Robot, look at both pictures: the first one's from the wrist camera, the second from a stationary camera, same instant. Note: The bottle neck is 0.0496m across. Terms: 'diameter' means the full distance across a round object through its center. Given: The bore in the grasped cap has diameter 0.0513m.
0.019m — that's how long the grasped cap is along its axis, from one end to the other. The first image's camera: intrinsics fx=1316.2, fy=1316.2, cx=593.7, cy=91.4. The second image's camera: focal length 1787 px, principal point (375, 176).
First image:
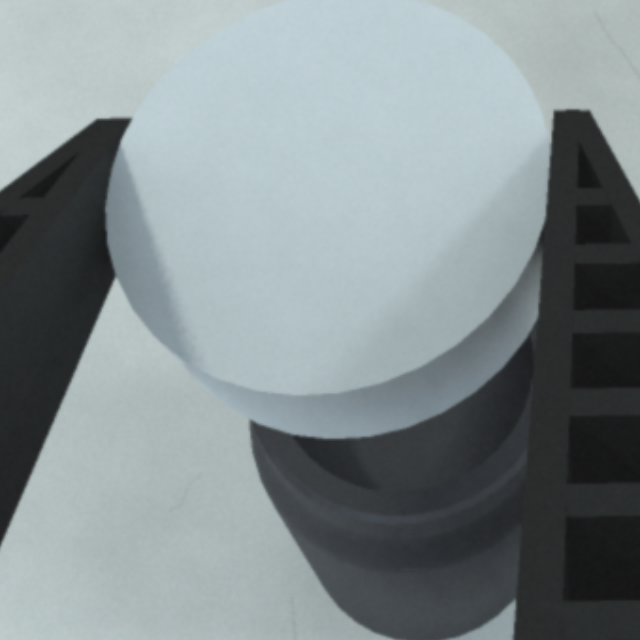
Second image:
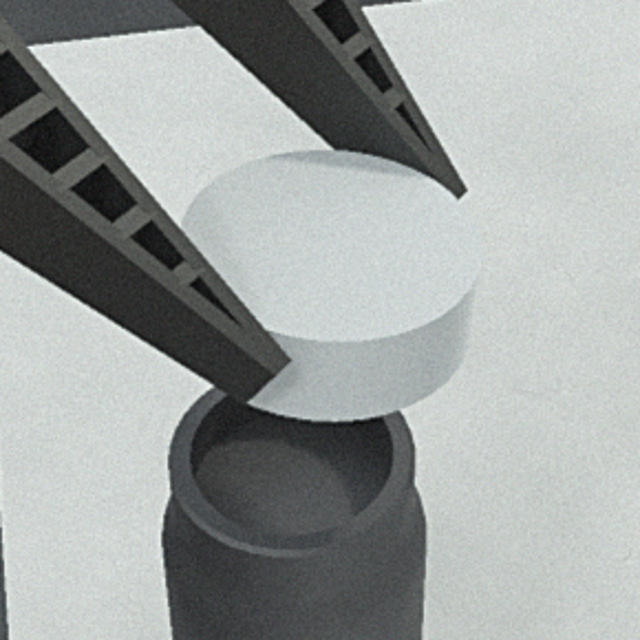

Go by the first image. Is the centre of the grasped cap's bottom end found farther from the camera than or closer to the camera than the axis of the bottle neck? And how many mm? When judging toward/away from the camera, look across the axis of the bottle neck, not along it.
farther, 6.1 mm
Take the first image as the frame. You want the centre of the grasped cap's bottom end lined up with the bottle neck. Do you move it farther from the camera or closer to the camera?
closer
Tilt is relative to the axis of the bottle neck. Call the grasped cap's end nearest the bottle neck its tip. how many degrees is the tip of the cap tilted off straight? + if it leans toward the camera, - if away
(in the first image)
+2°
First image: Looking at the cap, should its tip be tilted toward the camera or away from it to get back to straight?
away
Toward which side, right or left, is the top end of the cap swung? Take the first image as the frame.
left
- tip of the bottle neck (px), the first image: (405, 360)
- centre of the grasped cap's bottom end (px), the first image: (358, 237)
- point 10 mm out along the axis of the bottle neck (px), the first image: (401, 340)
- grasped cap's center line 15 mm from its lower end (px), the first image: (335, 190)
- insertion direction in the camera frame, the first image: [-0.08, 0.49, 0.87]
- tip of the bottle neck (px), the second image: (292, 451)
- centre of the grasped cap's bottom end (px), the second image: (325, 318)
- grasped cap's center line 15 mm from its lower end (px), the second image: (329, 256)
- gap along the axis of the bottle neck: 37.2 mm
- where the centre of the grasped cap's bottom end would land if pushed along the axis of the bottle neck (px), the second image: (326, 446)
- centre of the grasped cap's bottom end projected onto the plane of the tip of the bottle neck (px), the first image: (376, 329)
